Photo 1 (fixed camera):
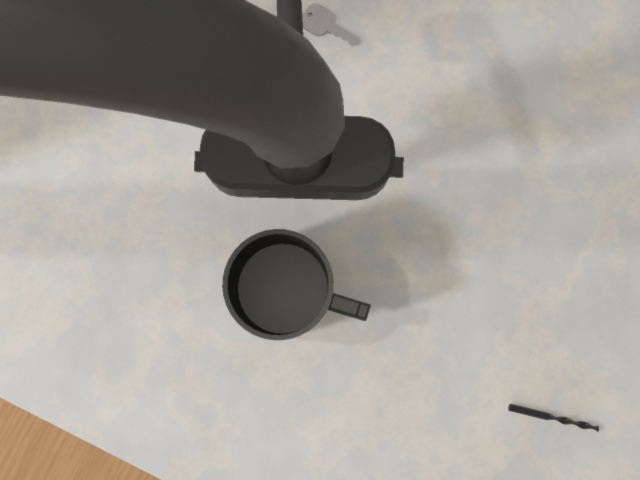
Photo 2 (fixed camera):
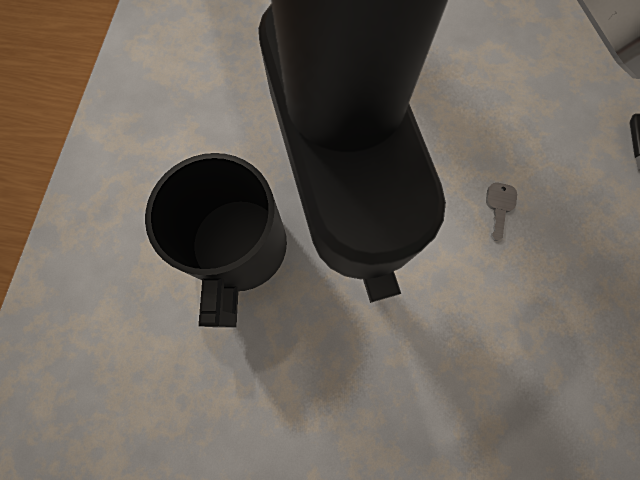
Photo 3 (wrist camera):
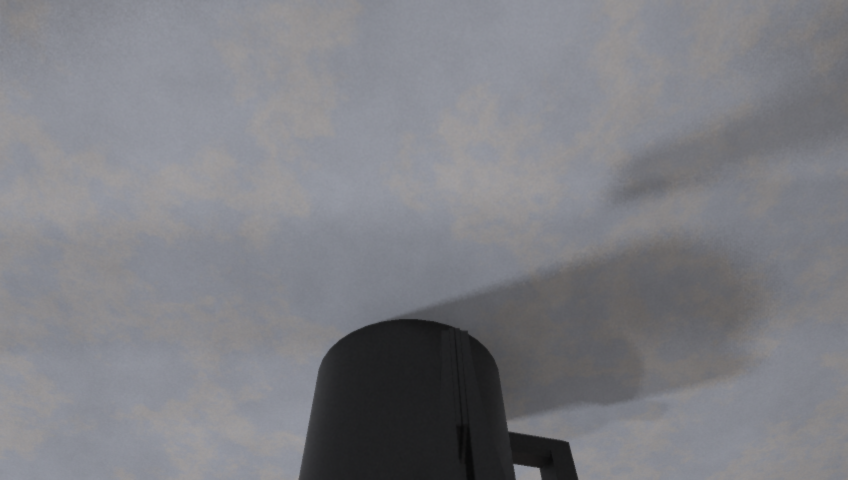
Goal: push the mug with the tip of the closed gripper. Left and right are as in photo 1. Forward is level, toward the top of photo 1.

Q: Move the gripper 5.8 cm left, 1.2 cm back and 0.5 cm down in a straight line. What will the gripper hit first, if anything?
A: Nothing
